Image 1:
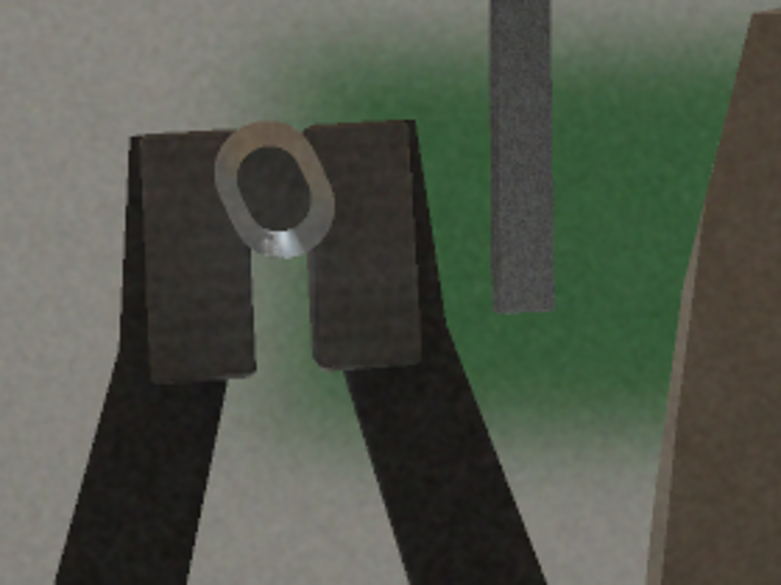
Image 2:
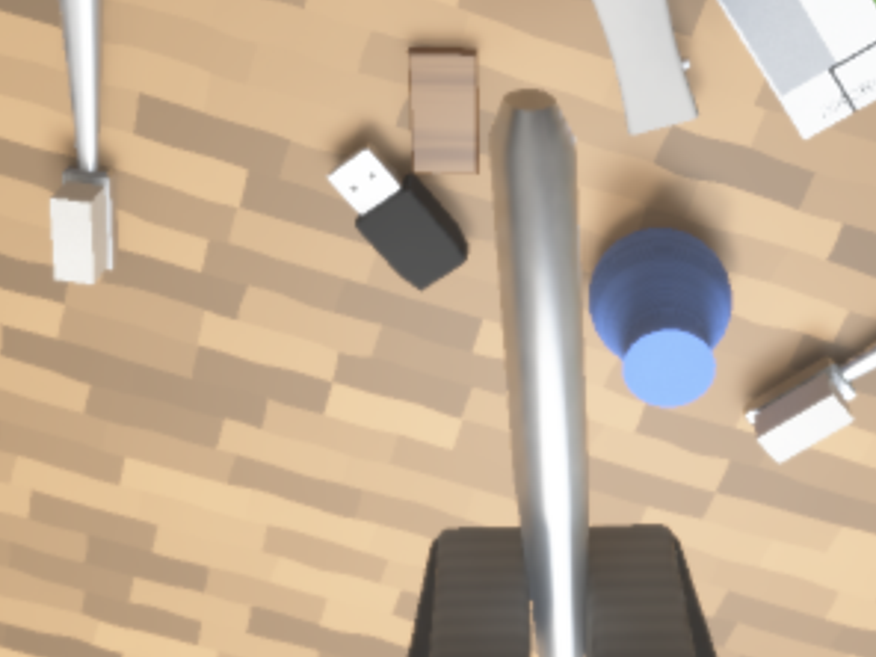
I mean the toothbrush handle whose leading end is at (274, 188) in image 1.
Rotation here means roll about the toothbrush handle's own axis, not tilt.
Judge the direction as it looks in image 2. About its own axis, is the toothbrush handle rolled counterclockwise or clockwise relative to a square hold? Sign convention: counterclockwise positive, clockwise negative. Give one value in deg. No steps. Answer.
22
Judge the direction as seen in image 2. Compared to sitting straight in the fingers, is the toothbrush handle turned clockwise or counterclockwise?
counterclockwise
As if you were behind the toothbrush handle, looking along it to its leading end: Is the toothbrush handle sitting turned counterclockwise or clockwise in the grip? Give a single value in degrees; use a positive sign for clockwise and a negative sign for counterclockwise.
22
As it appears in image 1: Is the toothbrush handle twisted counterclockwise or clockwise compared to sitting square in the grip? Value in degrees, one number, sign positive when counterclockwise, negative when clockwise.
22
